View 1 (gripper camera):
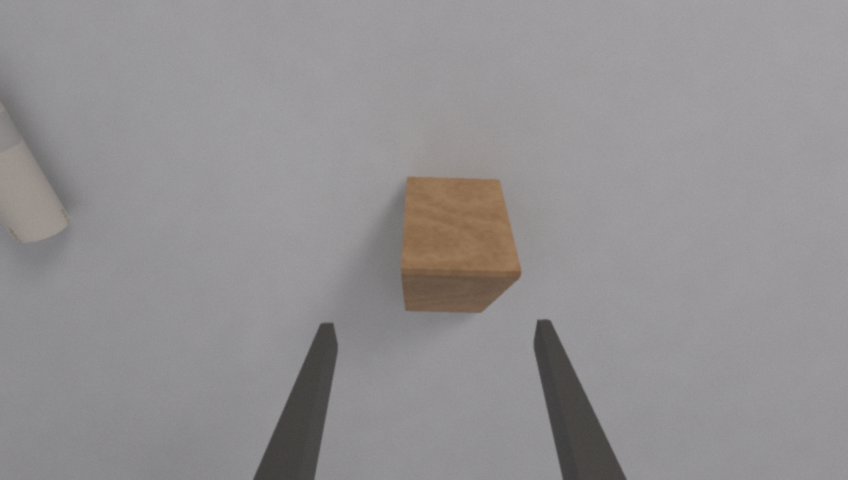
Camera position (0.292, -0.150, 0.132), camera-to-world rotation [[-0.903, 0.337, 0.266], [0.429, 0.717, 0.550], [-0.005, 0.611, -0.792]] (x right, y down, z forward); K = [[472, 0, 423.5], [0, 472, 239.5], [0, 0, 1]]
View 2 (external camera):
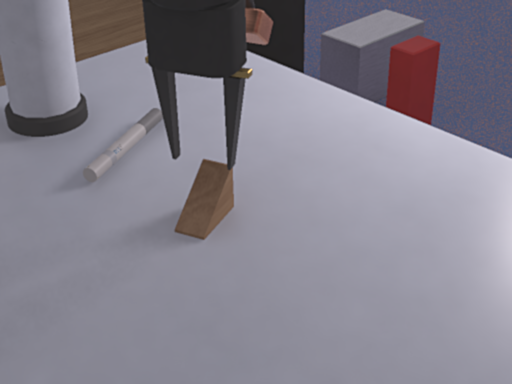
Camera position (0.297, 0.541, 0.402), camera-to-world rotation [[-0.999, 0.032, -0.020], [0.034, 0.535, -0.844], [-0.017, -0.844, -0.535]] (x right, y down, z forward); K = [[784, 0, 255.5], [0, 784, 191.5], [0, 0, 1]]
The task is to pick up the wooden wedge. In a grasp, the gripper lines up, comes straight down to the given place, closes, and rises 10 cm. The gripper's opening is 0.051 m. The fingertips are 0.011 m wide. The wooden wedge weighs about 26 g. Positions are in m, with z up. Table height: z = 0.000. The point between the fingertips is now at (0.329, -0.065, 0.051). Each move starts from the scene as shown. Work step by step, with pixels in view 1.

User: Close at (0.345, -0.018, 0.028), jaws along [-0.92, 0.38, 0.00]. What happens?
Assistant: Open fingertips: (379, 377) and (521, 373)
Their height above the table: 0.028 m
Way in: clear.
Between the pads: nothing. They close 0.025 m short of it.
Answer: The fingers miss it, and close on air.

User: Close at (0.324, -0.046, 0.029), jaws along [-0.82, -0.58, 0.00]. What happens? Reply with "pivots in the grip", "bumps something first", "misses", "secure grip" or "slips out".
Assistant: Open fingertips: (432, 355) and (522, 255)
Their height above the table: 0.029 m
Way in: a finger hits the wooden wedge at (516, 279).
Answer: bumps something first

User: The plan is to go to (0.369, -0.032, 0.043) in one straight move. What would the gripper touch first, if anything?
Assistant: Path of the gripper's tip: (435, 332) to (367, 410)
Height above the table: 0.051 m to 0.043 m
Nothing is in the way.
Answer: Nothing
